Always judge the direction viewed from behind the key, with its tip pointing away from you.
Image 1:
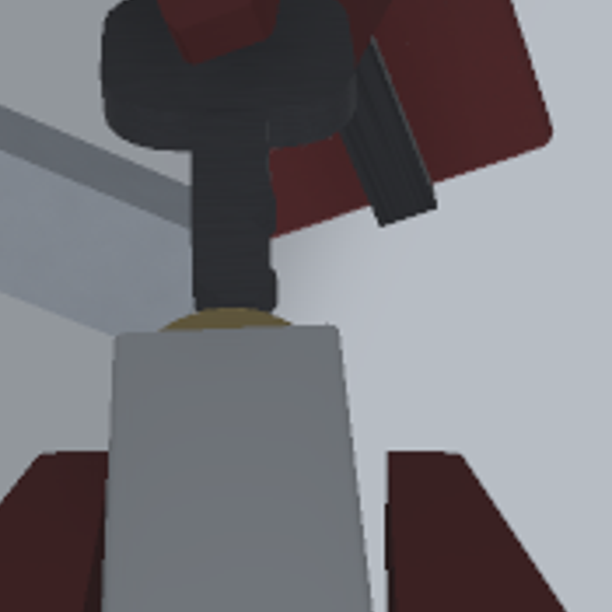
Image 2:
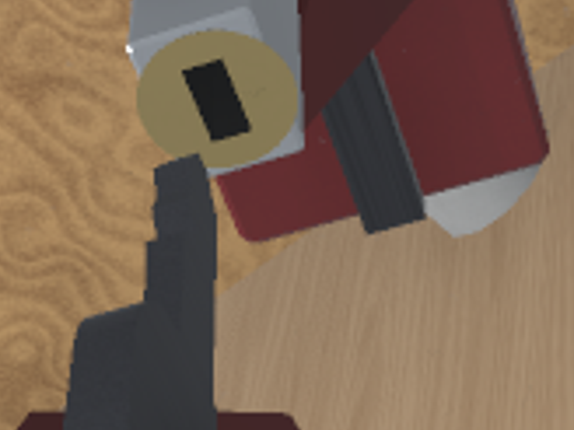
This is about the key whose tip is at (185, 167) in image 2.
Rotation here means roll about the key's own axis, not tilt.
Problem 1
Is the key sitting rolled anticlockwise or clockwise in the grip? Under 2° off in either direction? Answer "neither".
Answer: anticlockwise
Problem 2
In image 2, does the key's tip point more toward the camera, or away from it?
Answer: away
